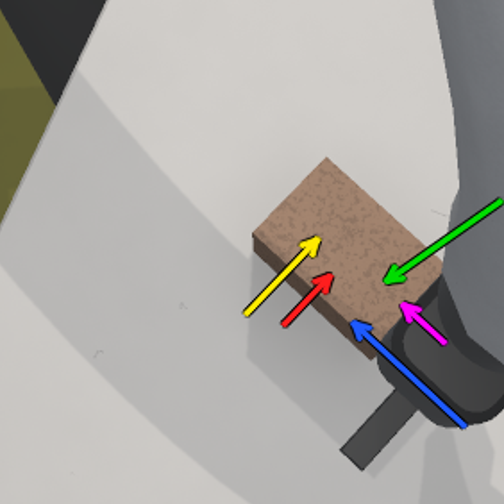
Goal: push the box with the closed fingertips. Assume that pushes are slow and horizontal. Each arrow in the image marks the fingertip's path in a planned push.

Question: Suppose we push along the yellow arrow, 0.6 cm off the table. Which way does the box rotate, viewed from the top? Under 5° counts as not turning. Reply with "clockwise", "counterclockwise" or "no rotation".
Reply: clockwise
